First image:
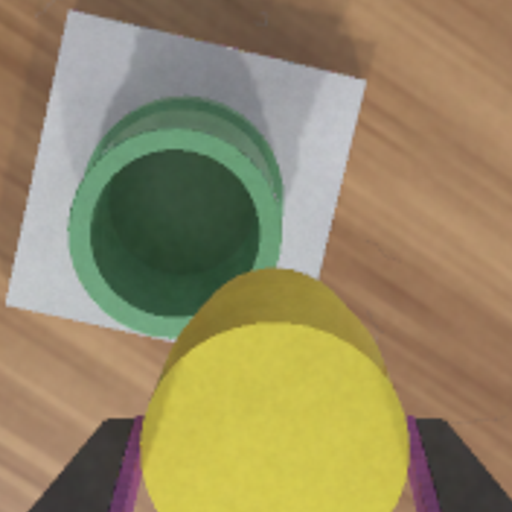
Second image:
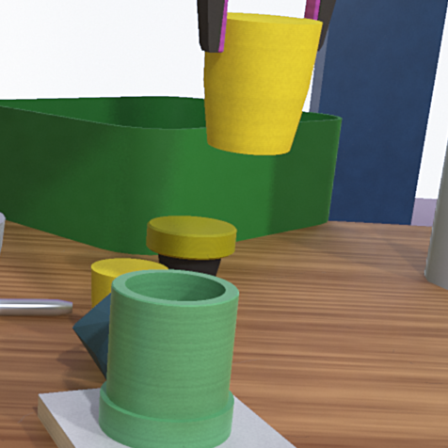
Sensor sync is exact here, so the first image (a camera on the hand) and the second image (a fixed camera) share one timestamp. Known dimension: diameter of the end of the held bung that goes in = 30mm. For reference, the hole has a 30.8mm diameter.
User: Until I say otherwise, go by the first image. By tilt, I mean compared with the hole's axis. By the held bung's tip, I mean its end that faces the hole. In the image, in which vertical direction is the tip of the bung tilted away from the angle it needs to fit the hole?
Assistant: Up
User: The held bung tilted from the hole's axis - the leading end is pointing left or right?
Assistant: right
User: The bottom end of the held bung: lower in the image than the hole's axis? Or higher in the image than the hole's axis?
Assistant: lower
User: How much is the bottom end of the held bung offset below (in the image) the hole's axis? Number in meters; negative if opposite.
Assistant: 0.0084
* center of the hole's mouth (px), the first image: (175, 234)
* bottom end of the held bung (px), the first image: (274, 346)
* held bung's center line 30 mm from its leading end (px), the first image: (274, 434)
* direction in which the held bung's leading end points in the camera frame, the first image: [0.00, -0.19, 0.98]
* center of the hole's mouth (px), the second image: (175, 286)
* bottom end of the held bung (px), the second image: (248, 145)
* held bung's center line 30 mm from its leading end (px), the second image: (261, 36)
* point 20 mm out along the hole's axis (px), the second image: (180, 221)
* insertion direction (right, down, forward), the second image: [-0.06, 0.93, 0.36]
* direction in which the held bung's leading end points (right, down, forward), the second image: [-0.06, 0.90, 0.43]
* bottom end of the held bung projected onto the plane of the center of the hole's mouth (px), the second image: (234, 287)
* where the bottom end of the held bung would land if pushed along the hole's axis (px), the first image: (265, 279)
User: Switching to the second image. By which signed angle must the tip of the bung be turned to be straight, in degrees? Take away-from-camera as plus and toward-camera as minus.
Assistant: -5°
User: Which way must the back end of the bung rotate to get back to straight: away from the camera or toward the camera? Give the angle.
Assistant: Away from the camera, 5°
